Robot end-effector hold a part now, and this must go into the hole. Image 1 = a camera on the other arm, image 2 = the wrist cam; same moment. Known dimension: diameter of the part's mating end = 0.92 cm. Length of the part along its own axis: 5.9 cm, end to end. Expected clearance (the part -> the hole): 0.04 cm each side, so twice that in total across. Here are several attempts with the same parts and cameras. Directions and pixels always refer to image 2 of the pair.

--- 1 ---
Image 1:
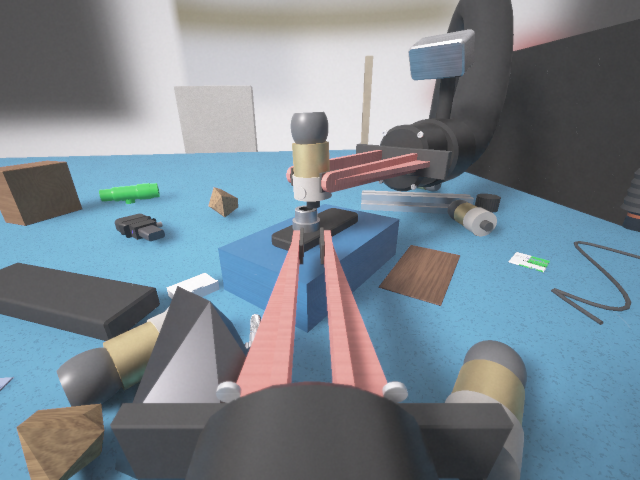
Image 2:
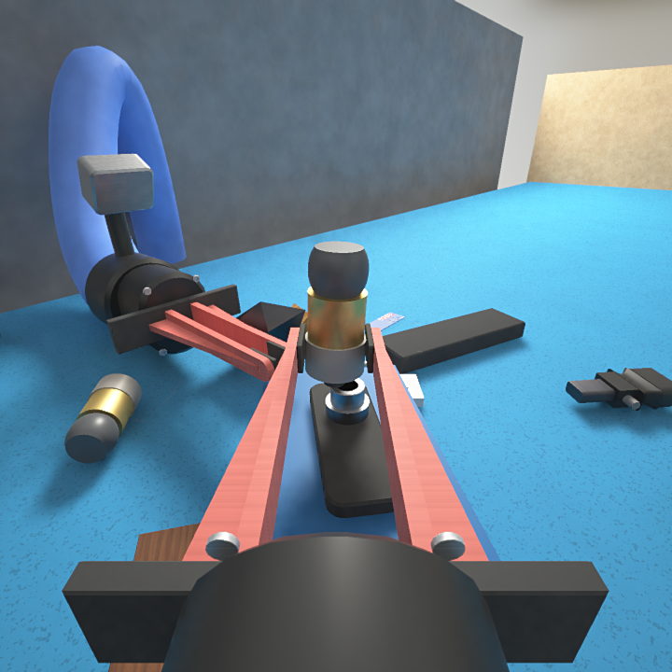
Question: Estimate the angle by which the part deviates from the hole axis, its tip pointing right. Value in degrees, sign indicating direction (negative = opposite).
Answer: -2

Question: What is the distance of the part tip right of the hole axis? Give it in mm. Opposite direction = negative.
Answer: -6.0
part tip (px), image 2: (334, 382)
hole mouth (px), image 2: (347, 385)
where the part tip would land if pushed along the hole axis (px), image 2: (334, 386)
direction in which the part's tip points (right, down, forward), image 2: [-0.03, 0.90, 0.44]

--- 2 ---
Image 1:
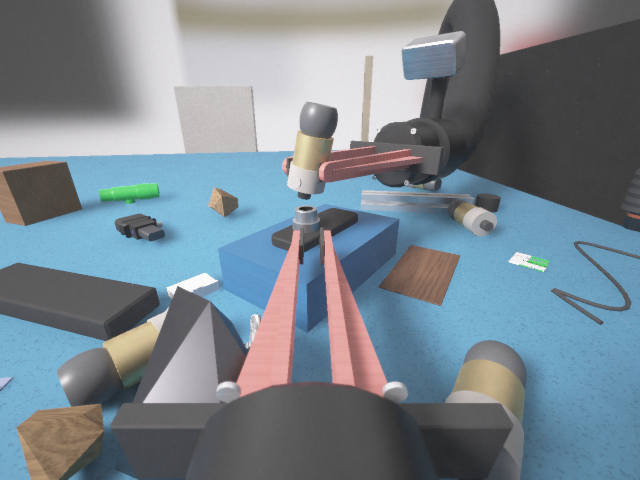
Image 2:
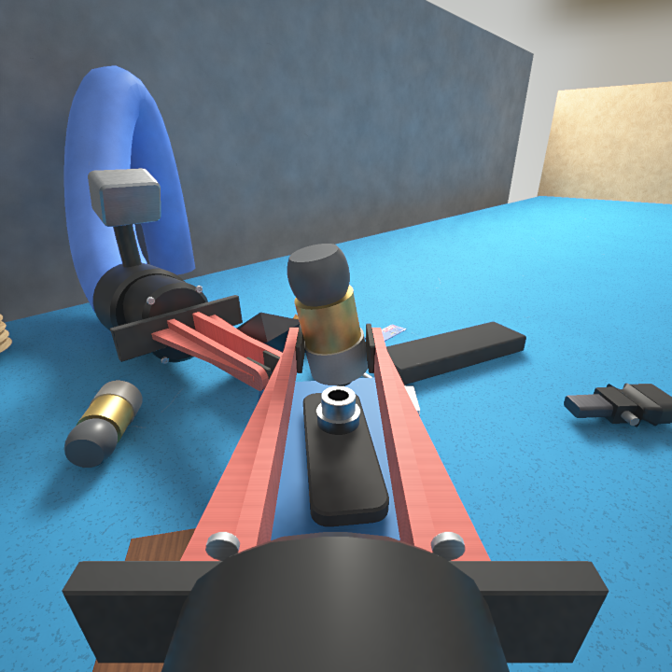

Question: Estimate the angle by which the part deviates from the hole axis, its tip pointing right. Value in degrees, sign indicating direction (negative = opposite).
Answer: 11

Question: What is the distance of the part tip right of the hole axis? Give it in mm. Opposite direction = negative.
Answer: 2.0
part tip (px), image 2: (343, 380)
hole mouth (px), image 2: (338, 395)
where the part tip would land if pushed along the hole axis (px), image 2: (342, 395)
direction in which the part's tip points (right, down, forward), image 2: [0.19, 0.84, 0.50]
